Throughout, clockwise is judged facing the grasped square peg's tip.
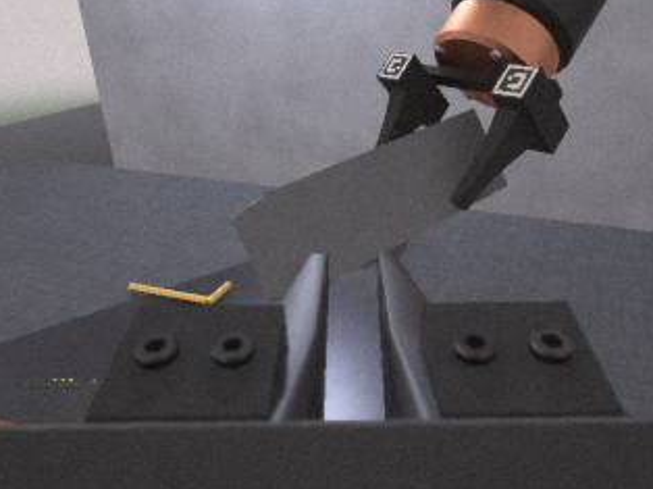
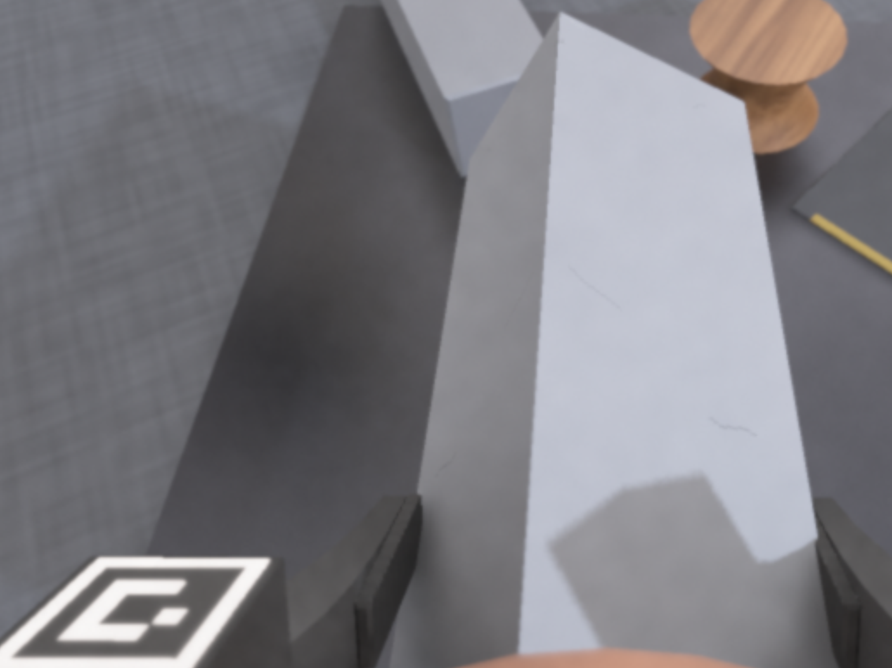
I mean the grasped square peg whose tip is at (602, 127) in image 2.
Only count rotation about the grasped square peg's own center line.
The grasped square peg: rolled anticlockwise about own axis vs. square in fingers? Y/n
Yes
